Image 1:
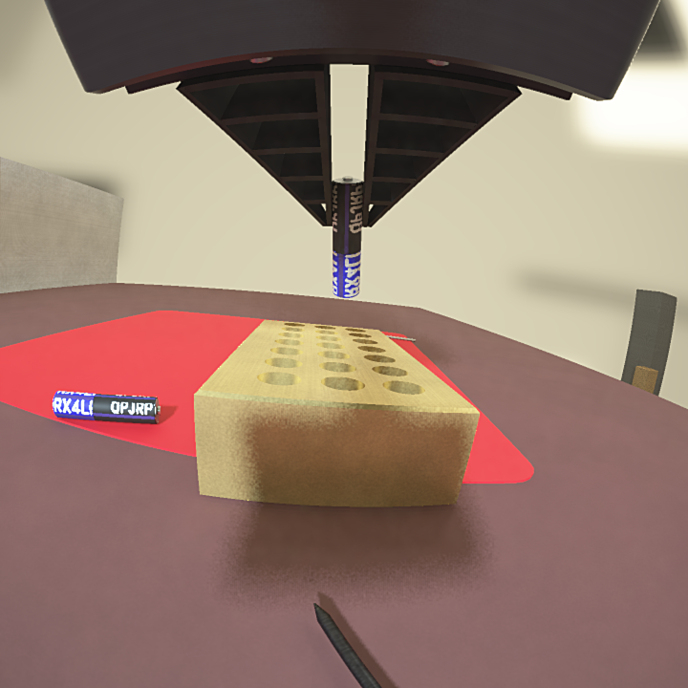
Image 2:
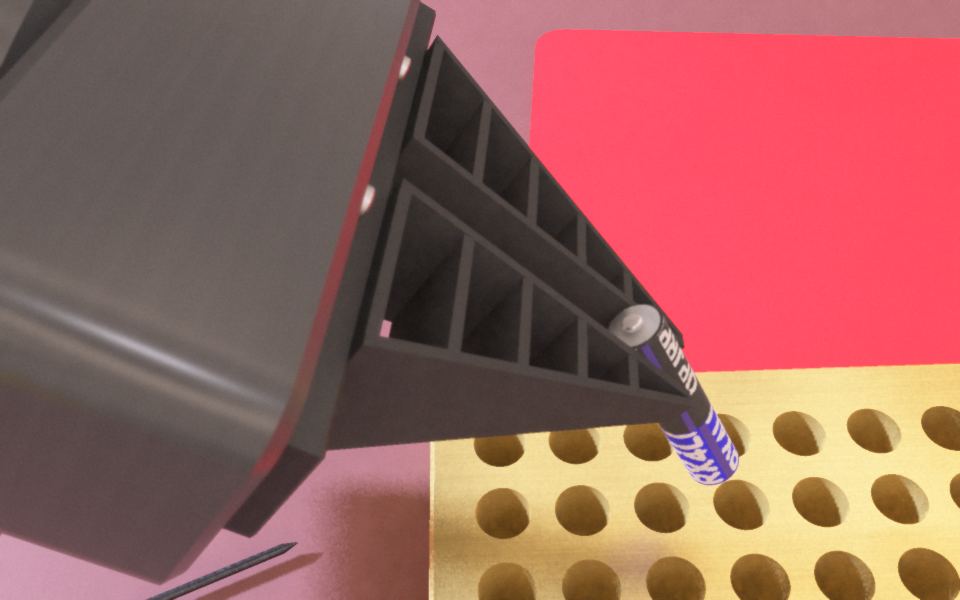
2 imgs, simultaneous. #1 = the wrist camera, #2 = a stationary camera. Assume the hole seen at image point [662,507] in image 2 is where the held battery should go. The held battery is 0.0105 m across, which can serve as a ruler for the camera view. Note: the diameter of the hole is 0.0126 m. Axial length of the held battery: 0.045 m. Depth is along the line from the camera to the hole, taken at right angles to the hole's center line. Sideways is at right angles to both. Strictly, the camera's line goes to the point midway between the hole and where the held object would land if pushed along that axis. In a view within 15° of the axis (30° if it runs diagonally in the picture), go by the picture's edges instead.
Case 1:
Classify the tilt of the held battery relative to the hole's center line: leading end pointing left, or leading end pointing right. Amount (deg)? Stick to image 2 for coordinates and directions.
28 degrees right

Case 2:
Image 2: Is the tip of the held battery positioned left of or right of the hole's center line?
Right

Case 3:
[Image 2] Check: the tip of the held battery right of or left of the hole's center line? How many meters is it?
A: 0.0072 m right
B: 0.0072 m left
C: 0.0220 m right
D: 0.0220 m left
A
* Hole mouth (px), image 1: [333, 354]
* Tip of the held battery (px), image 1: [346, 292]
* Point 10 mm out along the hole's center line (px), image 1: [336, 329]
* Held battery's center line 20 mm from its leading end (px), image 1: [346, 244]
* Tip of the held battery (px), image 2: [713, 463]
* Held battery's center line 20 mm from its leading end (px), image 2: [680, 406]
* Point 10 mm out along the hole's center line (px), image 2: [668, 485]
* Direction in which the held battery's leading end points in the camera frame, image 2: [0.47, 0.65, 0.59]
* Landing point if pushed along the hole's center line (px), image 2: [693, 517]
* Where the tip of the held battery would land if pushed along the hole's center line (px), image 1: [339, 351]

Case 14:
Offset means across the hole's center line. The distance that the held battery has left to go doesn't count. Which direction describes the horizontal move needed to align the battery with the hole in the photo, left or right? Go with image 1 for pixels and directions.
Left

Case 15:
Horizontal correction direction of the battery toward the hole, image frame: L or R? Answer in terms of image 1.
L
